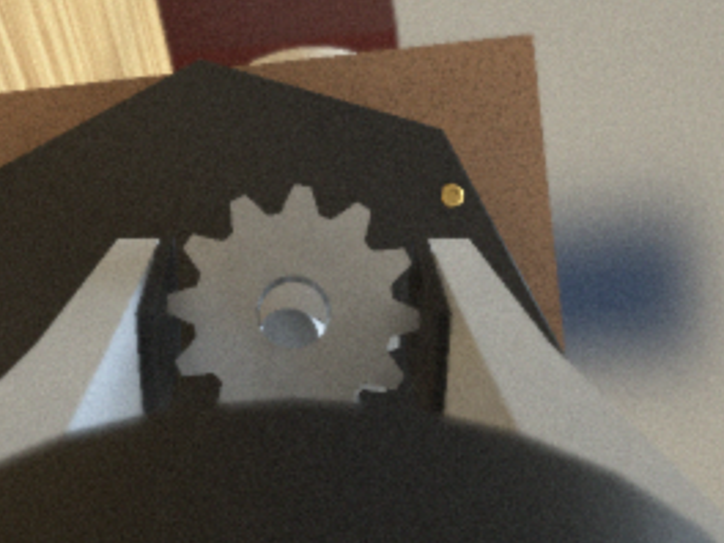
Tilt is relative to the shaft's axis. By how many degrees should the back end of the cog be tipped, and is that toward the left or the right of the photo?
5°, toward the left.
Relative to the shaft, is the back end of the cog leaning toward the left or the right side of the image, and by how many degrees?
Toward the right side, 5 degrees
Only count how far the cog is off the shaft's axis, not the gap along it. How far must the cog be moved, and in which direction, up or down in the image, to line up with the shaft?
2.9 mm down
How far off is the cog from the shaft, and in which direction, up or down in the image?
2.9 mm up
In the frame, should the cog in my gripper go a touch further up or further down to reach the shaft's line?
down
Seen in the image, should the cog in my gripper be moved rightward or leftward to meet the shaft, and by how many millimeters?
Leftward, 1.0 mm
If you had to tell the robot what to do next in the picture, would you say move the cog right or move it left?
I'd say move it left.
